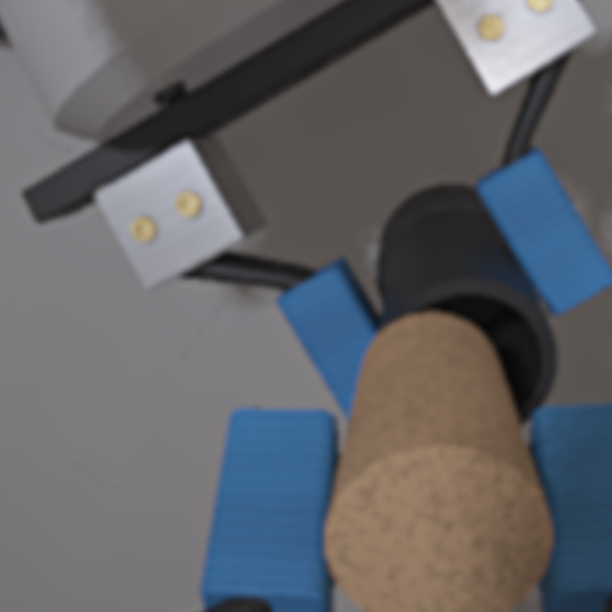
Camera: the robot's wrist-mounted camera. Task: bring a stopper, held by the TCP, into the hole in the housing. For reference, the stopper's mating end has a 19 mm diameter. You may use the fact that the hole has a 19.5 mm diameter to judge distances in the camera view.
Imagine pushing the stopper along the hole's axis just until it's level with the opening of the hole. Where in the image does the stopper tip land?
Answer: [429, 367]
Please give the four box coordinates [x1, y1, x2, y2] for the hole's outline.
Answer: [392, 293, 542, 431]
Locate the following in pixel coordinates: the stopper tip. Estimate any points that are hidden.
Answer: [429, 377]
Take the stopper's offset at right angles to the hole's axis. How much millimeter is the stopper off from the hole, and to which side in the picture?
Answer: 5 mm to the left
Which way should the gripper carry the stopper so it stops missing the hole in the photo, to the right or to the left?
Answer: It should carry it to the right.
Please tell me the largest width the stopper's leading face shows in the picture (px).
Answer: 138 px
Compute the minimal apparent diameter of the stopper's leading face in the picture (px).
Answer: 125 px
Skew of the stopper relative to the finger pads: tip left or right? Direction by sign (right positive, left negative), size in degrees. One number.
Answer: 0
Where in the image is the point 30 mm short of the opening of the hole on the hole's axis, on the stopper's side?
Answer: [483, 464]
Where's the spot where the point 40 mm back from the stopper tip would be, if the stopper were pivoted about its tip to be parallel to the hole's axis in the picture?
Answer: [438, 533]
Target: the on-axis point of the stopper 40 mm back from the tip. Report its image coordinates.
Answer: [438, 533]
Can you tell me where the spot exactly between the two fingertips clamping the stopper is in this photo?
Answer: [434, 444]
